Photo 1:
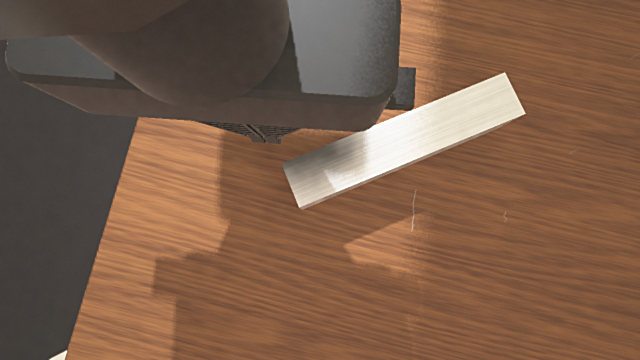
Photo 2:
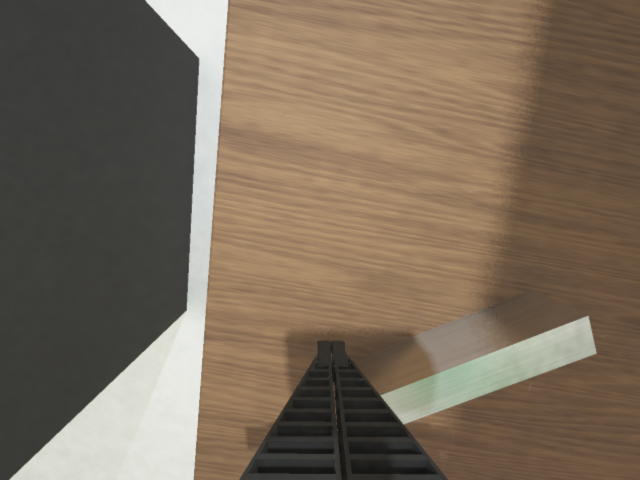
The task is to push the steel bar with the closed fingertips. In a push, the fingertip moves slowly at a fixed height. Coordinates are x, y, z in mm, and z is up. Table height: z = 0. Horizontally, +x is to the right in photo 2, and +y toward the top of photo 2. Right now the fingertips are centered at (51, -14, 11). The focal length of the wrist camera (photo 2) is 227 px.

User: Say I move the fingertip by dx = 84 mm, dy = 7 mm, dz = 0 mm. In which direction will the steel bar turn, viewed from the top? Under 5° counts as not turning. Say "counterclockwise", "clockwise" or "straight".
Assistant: straight
